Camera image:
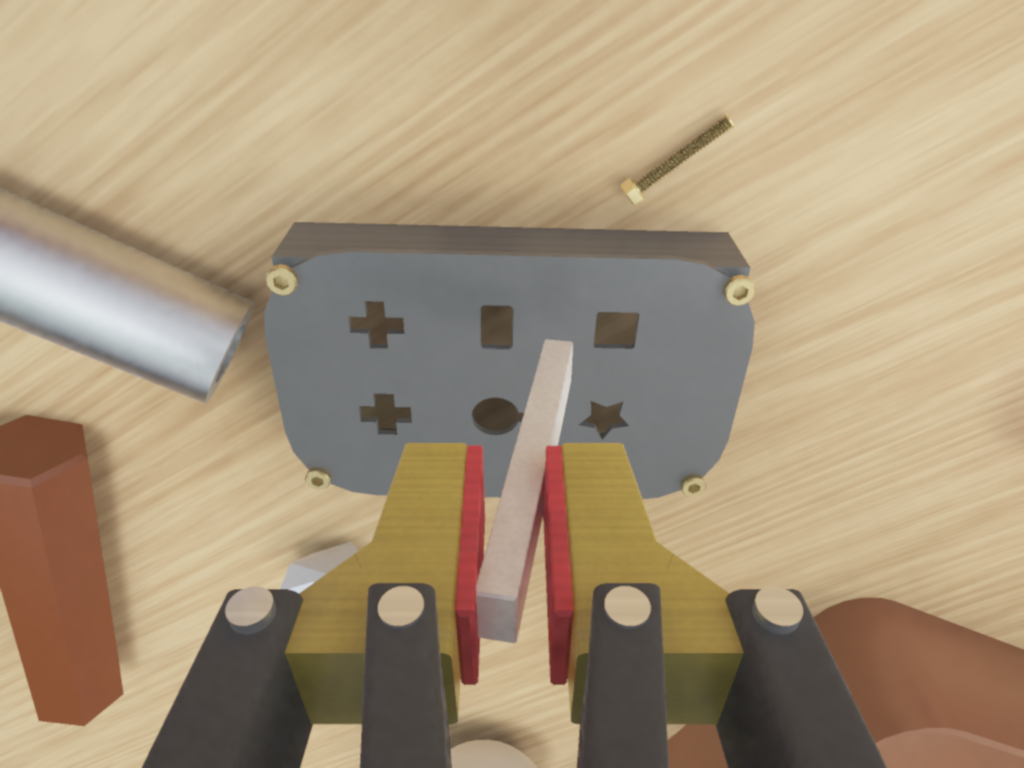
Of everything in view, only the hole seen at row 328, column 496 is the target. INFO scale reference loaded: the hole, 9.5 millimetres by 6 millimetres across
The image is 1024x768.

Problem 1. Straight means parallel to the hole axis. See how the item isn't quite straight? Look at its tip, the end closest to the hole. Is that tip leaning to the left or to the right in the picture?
Right
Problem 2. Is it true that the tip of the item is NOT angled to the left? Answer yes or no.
yes
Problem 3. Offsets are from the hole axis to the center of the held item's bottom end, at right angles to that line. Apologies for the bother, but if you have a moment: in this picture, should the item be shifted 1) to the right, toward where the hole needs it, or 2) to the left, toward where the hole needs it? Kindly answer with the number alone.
2
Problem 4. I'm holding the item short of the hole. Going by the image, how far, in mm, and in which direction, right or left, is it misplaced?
11 mm, right
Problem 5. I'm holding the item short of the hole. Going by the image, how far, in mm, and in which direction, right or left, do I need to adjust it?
11 mm, left
